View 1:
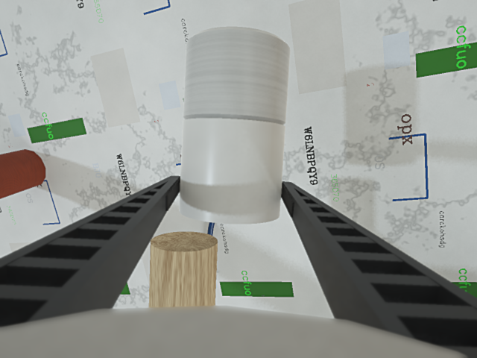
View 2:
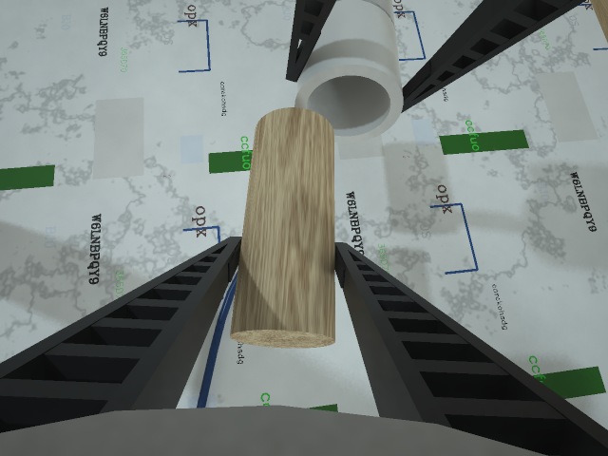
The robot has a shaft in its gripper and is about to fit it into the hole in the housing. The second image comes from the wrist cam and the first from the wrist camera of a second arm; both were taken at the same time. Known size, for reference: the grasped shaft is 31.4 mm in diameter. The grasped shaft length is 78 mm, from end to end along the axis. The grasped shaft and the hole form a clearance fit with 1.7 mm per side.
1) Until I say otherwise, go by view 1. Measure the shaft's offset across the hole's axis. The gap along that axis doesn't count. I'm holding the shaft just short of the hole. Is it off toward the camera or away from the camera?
It's off away from the camera.
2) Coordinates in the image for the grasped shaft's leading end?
(184, 240)
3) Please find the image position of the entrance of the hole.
(229, 211)
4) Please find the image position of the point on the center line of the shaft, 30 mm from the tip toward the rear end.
(182, 301)
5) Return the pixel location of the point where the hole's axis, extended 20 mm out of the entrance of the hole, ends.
(227, 254)
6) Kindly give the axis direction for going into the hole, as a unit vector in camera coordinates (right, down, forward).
[0.05, -1.00, -0.06]
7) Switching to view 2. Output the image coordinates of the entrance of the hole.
(348, 108)
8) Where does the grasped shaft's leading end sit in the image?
(294, 136)
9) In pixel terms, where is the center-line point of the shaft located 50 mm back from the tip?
(287, 253)
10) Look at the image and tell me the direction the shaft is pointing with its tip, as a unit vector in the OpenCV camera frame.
[0.04, -0.88, 0.47]
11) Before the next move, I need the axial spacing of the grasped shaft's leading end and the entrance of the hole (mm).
16.3 mm
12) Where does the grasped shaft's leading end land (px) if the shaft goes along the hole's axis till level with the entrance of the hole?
(296, 105)
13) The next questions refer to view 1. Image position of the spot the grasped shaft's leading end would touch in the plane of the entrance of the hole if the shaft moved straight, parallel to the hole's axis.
(186, 206)
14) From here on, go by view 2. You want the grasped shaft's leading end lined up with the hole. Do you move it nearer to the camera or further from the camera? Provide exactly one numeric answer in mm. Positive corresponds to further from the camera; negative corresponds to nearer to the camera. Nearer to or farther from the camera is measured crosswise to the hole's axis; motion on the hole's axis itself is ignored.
1.5
